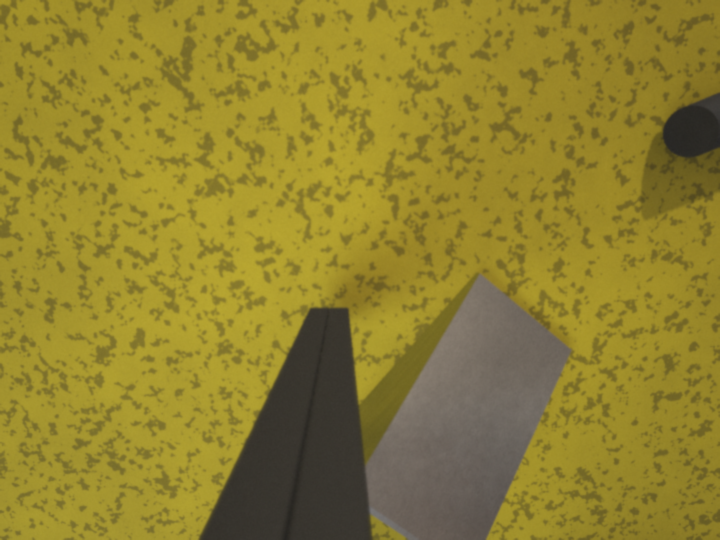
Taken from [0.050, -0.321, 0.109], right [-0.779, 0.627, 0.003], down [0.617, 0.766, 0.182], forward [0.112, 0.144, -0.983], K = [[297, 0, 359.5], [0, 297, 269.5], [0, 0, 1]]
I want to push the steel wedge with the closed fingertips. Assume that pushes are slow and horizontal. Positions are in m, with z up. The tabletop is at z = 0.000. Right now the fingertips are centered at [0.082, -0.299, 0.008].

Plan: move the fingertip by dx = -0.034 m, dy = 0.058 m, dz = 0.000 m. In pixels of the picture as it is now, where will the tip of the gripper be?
[502, 382]

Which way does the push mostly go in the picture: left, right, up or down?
right

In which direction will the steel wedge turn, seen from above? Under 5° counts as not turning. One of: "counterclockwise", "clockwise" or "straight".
clockwise

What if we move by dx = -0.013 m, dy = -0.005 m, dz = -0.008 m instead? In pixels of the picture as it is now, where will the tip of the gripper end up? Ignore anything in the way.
[350, 281]

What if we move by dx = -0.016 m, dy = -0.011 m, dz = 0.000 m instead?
[345, 267]

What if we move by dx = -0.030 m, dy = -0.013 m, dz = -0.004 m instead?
[373, 237]

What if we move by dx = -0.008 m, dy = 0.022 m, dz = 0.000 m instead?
[386, 353]
